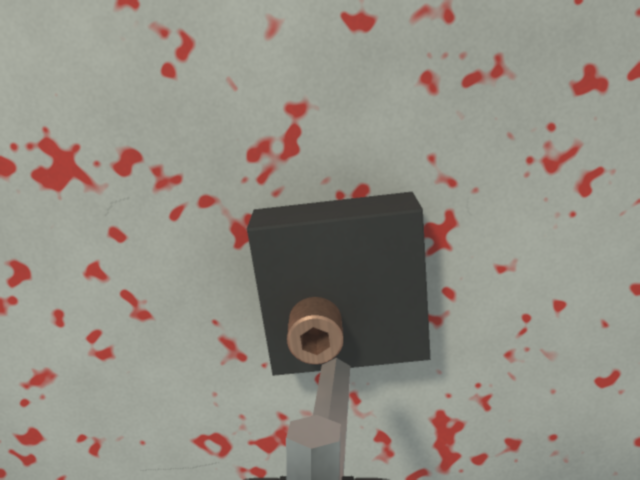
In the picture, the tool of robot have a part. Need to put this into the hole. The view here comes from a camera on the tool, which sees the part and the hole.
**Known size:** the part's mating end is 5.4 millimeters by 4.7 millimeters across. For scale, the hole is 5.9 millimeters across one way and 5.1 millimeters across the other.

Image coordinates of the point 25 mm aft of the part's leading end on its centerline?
(324, 466)
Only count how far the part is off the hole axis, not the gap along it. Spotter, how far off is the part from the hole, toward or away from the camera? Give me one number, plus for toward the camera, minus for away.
-1.2 mm
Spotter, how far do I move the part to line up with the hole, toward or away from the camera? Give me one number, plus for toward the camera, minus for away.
+1.2 mm
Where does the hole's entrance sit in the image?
(315, 341)
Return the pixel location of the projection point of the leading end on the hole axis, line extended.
(314, 366)
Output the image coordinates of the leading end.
(336, 372)
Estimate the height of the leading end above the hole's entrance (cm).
0.78 cm
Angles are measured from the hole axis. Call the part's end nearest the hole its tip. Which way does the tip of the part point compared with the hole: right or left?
Right
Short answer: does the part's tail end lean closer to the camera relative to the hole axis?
Yes
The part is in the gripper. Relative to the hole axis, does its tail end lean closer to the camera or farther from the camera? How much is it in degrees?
Closer, 8°
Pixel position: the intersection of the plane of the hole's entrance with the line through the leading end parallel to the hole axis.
(334, 346)
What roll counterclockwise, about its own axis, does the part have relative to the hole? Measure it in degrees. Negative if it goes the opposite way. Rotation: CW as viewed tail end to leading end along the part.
-7
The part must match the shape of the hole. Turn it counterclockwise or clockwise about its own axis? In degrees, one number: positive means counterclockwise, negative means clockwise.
7
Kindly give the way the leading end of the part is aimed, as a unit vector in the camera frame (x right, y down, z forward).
[0.09, -0.22, 0.97]
